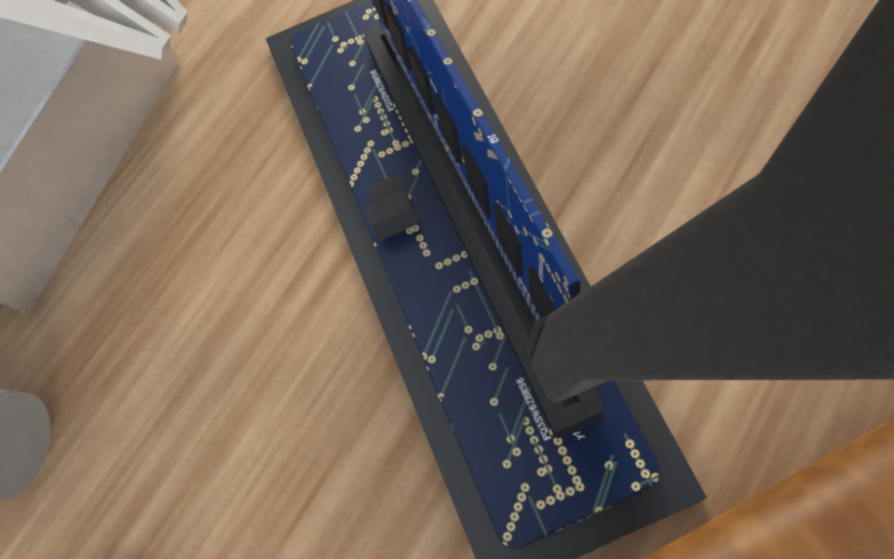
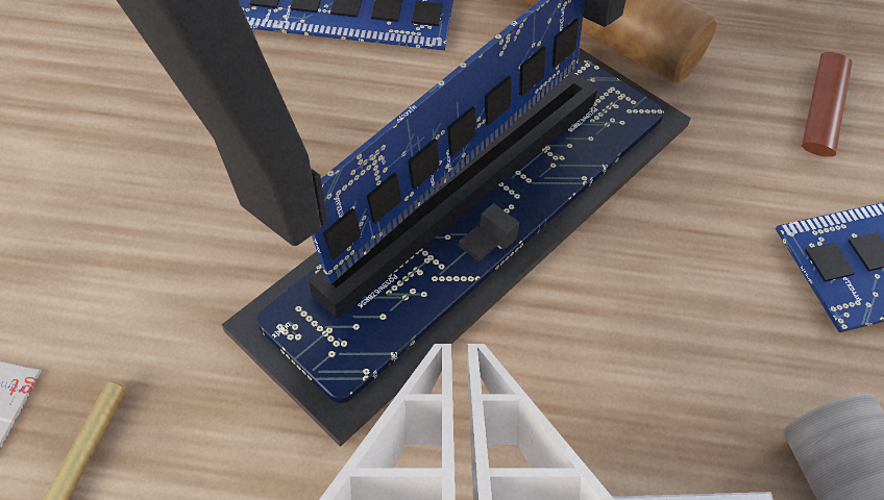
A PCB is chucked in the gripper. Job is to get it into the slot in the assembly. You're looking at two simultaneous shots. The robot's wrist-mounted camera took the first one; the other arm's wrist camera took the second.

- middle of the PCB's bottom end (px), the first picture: (463, 176)
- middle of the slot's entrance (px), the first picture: (467, 195)
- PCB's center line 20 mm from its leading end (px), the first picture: (452, 113)
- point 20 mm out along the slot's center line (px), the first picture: (454, 144)
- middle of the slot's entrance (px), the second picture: (466, 175)
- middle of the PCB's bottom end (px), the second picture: (462, 165)
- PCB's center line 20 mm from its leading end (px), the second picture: (459, 115)
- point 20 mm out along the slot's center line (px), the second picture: (471, 126)
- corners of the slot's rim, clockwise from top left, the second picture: (329, 277), (572, 84), (580, 90), (338, 285)
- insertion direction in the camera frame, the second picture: [-0.04, 0.56, 0.83]
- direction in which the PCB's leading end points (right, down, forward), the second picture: [0.06, 0.55, 0.84]
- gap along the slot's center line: 5 mm
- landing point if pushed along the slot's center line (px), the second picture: (461, 177)
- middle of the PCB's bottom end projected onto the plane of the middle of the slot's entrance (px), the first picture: (466, 188)

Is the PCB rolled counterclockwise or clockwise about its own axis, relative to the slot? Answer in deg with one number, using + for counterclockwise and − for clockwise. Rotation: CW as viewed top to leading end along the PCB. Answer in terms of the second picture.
0

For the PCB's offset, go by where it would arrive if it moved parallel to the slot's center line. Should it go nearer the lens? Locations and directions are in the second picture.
No

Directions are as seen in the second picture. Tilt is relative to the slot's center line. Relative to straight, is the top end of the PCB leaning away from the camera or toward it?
It leans 2 degrees toward the camera.

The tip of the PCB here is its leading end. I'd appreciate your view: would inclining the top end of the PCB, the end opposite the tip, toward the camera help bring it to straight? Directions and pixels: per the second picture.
No

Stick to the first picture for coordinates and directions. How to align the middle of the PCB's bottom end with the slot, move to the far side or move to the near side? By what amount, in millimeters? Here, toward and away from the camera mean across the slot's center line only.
near side, 2 mm

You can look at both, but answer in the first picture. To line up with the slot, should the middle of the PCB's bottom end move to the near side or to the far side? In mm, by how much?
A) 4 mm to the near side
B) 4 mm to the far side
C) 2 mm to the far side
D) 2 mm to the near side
D

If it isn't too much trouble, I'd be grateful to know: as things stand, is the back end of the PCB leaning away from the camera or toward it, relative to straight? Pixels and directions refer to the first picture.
Away

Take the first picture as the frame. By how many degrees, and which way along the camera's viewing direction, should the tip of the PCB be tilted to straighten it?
5° away from the camera
